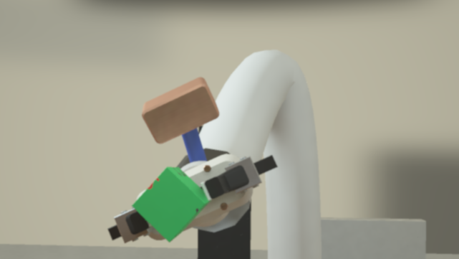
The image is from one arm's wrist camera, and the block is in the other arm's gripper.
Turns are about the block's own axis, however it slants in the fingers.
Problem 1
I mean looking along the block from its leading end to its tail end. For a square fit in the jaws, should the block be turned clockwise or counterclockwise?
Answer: clockwise
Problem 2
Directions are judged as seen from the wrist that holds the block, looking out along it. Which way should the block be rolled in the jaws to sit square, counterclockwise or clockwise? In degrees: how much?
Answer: 23° counterclockwise
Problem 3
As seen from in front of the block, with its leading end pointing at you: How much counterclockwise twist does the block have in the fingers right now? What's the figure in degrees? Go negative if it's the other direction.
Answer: 23
